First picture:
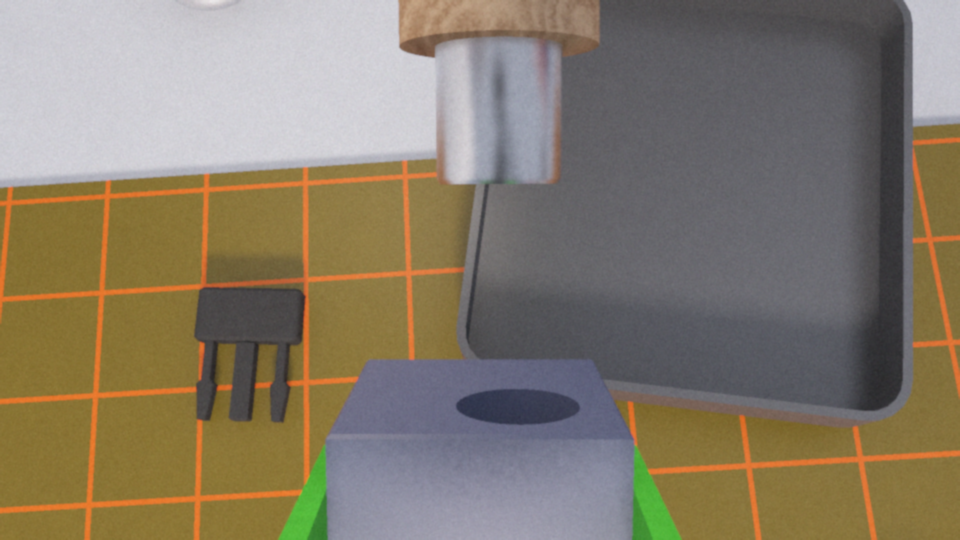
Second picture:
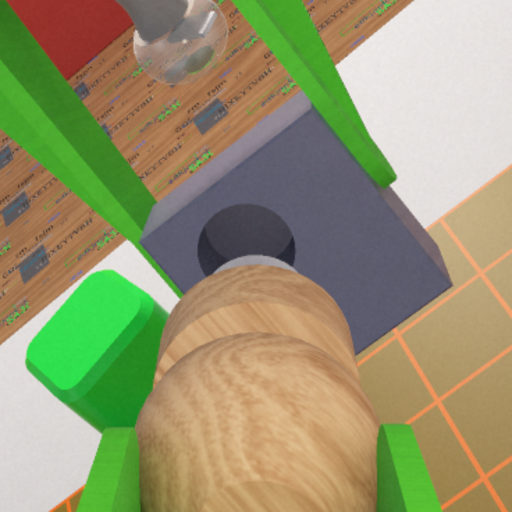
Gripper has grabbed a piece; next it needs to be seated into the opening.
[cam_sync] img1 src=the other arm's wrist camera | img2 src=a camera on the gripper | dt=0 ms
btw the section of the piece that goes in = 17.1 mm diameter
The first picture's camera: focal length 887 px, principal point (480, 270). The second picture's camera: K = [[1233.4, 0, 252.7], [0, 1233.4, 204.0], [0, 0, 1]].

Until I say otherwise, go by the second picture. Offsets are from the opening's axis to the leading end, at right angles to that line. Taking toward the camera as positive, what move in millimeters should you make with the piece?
-1.3 mm

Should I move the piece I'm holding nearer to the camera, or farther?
I should move it farther.

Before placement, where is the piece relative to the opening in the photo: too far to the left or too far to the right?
It's too far to the right.

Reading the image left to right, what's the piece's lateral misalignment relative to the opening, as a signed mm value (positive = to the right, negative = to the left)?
+2.4 mm

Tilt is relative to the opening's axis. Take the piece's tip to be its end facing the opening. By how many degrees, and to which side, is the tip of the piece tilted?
2° to the left
